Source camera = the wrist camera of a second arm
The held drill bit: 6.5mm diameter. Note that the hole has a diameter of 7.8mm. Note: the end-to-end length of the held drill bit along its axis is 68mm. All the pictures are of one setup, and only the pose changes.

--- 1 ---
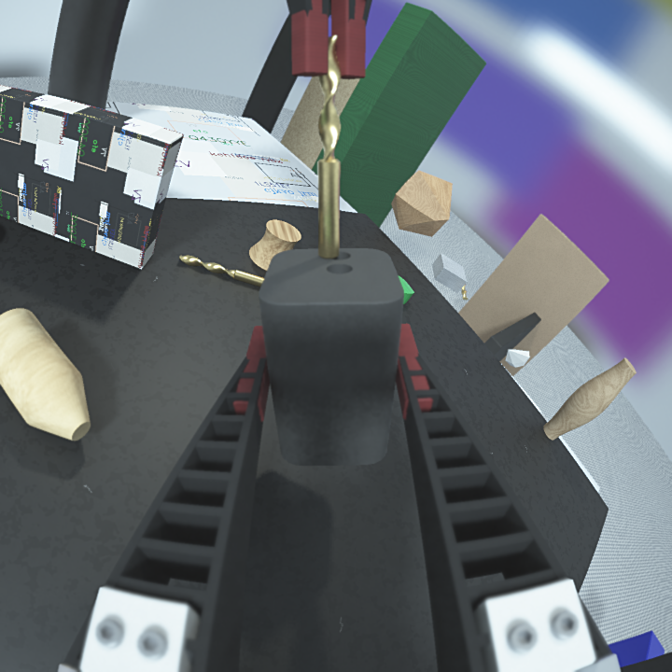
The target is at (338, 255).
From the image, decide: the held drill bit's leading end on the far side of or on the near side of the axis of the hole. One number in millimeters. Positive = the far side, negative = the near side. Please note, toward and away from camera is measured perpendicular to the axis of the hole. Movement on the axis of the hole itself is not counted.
-1.5
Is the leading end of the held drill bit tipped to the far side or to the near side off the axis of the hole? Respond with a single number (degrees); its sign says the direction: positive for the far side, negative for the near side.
-3
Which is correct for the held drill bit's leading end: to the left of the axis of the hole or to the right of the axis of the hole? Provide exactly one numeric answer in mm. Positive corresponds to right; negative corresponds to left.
-3.2

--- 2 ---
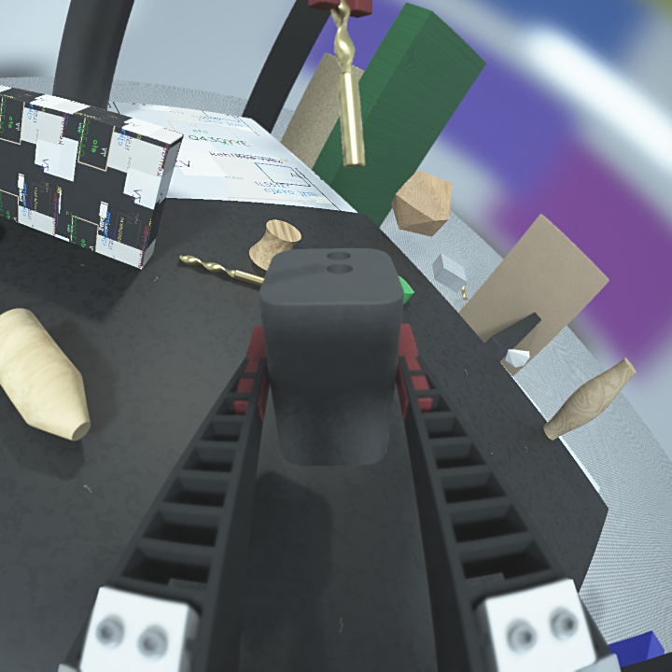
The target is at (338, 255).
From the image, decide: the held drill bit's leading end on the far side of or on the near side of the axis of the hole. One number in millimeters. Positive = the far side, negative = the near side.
3.8
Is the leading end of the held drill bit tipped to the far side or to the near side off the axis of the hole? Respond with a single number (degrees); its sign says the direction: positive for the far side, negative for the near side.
-14
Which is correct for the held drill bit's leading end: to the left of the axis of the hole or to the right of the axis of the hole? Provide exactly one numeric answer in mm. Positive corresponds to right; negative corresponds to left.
5.0

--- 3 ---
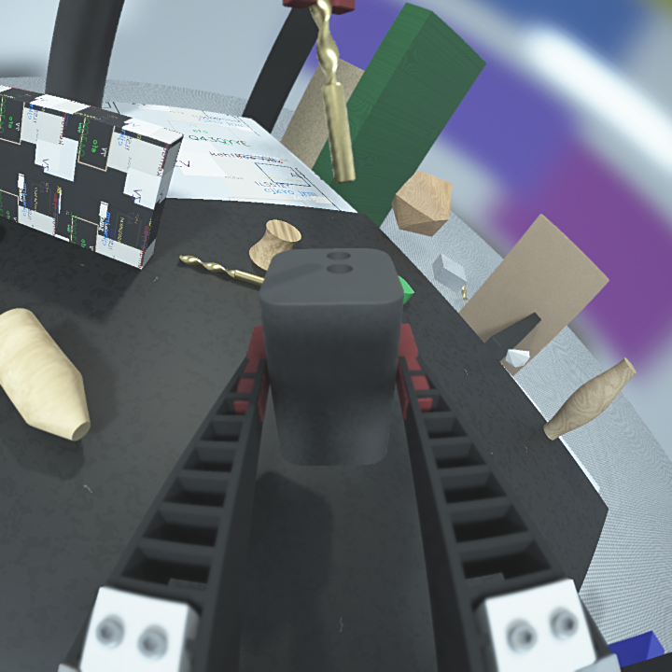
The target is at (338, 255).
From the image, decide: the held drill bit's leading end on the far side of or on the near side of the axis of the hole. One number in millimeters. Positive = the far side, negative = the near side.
2.6
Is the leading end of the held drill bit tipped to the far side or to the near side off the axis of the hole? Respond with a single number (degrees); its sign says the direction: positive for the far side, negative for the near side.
-1
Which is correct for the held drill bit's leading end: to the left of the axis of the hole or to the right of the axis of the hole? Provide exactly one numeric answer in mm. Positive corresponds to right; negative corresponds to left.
2.1

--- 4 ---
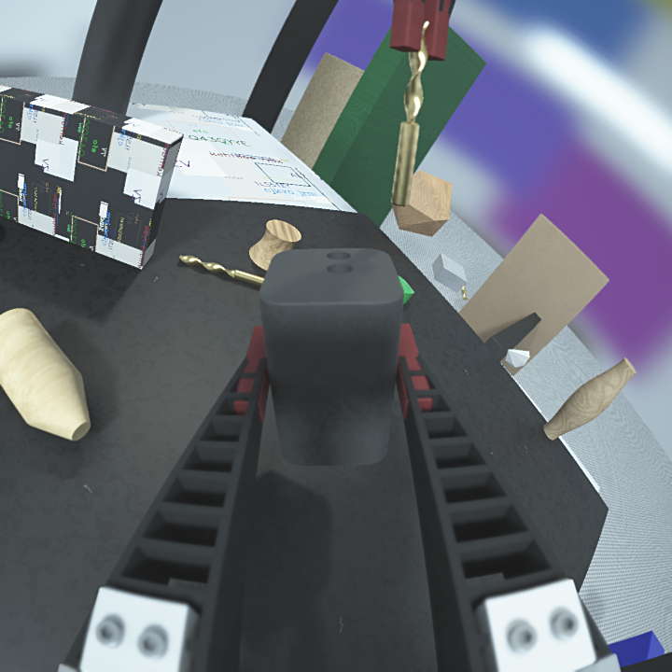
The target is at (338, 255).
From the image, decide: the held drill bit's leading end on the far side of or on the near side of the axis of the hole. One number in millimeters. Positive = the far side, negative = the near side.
23.8
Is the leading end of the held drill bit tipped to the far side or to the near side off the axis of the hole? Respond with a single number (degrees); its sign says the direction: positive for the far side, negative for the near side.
0
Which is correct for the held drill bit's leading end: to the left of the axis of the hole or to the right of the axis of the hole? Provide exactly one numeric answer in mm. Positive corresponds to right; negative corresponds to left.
20.4

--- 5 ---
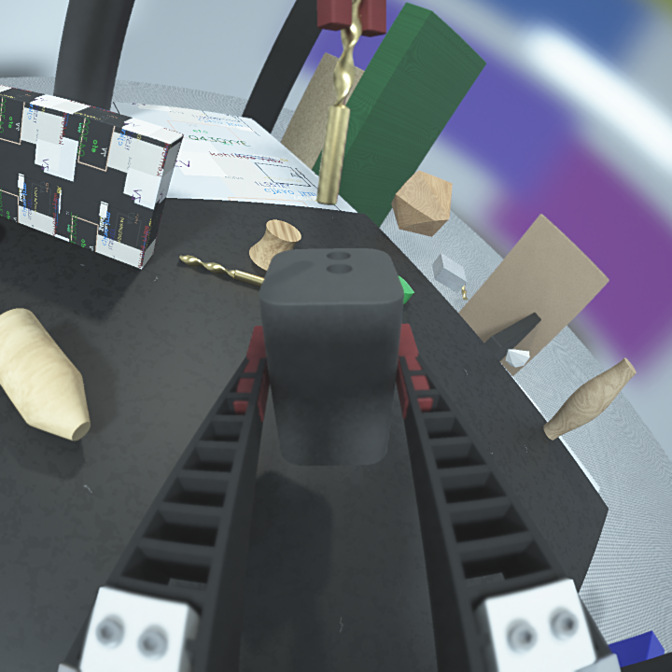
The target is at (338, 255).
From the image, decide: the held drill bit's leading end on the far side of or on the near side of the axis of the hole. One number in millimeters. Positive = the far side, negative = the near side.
1.0
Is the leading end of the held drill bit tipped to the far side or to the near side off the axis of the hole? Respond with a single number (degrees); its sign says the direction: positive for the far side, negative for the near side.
-5
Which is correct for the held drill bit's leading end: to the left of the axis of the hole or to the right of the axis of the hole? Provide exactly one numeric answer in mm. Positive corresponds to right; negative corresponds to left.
-3.7

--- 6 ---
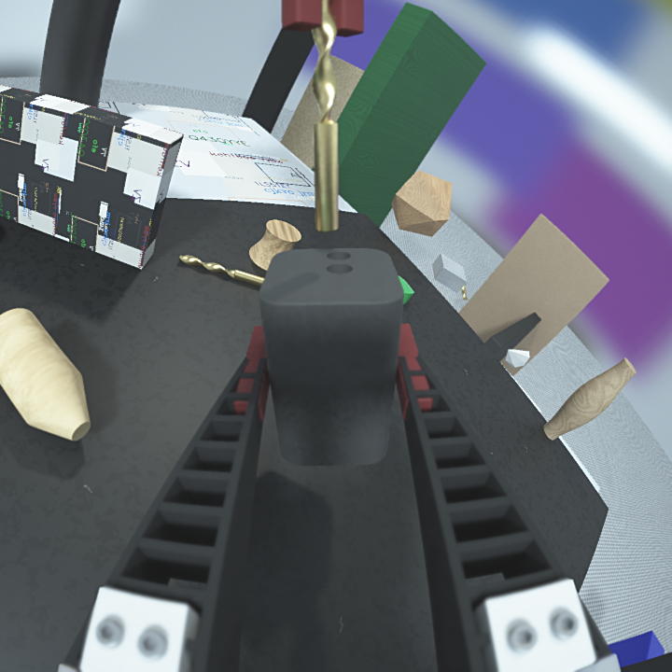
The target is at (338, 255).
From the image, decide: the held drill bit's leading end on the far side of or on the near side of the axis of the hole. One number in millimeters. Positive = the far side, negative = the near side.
-10.7
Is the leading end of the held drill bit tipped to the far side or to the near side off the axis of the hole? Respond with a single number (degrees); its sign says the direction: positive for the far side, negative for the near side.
0
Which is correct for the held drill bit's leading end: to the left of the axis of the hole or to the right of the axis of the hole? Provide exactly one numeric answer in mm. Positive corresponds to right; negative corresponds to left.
-3.4

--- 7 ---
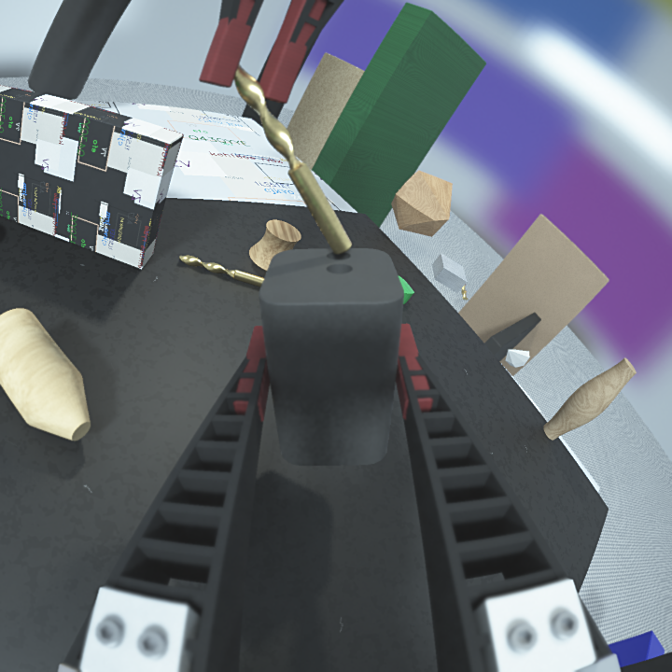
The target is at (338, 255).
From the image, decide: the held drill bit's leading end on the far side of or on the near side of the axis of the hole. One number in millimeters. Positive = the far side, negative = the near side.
0.3
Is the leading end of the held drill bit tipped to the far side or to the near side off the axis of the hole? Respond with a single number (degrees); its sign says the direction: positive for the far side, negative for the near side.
3
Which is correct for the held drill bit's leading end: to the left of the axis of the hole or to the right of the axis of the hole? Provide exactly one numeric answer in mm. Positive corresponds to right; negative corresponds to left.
1.6
